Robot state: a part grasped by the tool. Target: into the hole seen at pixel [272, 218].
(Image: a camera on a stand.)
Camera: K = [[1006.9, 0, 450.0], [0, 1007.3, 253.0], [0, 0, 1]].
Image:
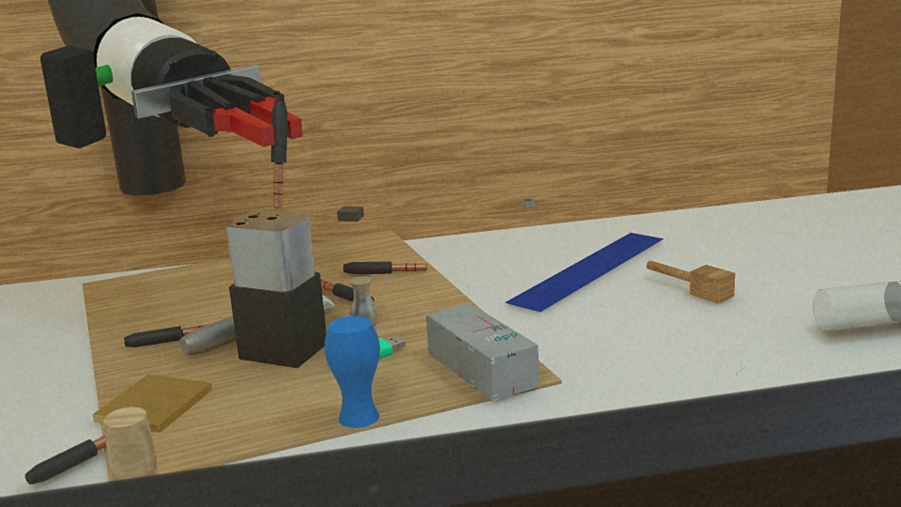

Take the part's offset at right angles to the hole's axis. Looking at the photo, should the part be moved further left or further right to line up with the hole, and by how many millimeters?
Further left, 5 mm
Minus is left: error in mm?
5 mm
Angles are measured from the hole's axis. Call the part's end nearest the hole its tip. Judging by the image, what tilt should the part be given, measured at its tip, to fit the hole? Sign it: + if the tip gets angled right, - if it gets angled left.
8°
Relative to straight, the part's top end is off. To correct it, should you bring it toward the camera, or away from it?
toward
